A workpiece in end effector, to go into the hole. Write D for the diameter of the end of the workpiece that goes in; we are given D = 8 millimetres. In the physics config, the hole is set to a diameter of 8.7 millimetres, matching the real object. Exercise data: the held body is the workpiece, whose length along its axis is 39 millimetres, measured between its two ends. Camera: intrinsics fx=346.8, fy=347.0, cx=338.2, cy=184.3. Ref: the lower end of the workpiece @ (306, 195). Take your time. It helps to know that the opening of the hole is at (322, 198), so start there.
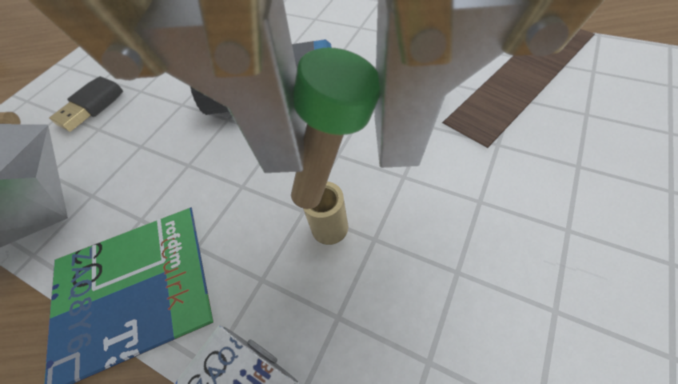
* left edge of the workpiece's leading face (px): (291, 197)
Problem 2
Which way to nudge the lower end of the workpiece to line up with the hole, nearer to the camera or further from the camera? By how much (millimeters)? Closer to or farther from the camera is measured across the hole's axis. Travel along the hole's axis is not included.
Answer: further, 6 mm
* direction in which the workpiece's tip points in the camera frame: [-0.23, 0.57, 0.79]
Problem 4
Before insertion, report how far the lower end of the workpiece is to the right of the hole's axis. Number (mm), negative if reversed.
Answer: -4
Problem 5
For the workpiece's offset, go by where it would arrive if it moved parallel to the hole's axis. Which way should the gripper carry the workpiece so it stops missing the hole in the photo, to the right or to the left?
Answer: It should carry it to the right.
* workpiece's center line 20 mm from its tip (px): (320, 146)
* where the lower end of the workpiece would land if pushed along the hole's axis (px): (313, 219)
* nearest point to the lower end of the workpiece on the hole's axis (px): (315, 174)
